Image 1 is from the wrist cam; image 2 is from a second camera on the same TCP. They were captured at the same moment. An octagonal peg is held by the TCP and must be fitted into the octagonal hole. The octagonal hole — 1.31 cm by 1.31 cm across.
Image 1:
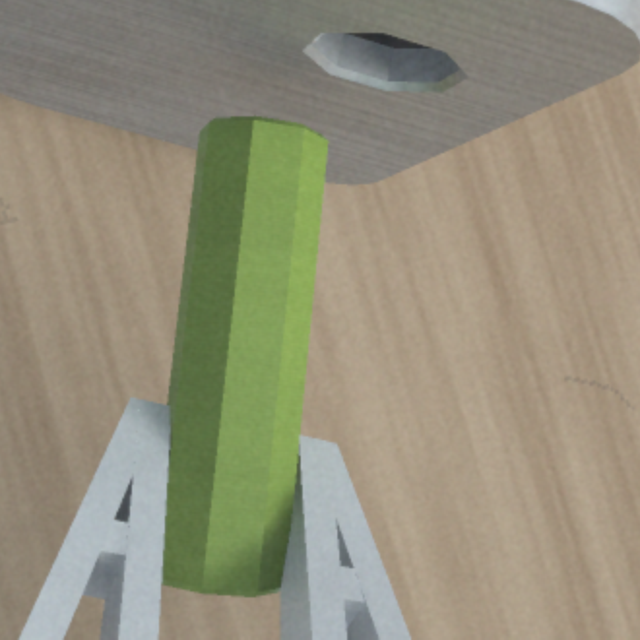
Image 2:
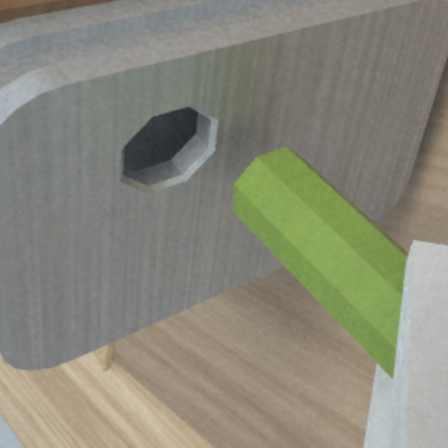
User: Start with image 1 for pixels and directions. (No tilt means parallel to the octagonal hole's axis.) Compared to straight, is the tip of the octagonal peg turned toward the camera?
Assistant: Yes
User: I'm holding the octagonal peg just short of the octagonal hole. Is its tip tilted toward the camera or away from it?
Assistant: Toward the camera.
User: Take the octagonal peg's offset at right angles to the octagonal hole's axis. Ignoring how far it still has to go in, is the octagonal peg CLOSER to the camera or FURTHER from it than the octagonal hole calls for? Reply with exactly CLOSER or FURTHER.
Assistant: FURTHER
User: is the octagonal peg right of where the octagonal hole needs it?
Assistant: no
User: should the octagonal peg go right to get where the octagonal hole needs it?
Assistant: yes
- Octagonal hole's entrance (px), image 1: [384, 63]
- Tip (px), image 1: [264, 130]
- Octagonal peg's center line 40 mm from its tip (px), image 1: [220, 534]
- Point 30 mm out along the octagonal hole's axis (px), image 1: [320, 381]
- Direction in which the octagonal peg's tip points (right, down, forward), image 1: [0.11, -0.98, 0.19]
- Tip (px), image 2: [266, 182]
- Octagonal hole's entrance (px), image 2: [170, 150]
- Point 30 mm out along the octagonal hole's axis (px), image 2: [287, 297]
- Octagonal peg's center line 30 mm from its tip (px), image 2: [392, 304]
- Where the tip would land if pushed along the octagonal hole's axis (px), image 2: [246, 158]
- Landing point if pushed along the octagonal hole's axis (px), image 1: [275, 78]
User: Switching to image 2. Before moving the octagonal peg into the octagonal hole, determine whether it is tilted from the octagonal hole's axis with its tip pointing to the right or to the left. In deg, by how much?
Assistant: Left, 4°
